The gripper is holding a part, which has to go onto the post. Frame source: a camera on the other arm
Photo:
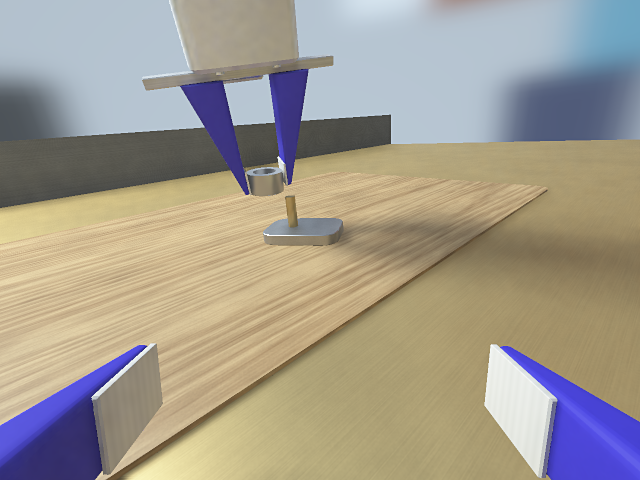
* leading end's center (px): [266, 190]
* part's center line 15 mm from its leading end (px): [264, 172]
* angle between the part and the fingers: 12 degrees
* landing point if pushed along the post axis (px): [267, 195]

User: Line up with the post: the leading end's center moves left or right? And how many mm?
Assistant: right, 17 mm

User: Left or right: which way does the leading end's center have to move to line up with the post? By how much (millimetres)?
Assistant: right, 17 mm

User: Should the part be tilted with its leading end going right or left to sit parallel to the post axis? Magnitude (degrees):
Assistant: right, 2 degrees

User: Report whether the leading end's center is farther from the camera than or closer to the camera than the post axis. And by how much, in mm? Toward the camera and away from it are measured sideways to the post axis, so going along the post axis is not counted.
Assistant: Hard to tell from this view: somewhere between 3 mm farther and 19 mm farther. A closer look or another angle would help.

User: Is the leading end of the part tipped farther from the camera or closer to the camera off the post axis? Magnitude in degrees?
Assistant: farther, 6 degrees
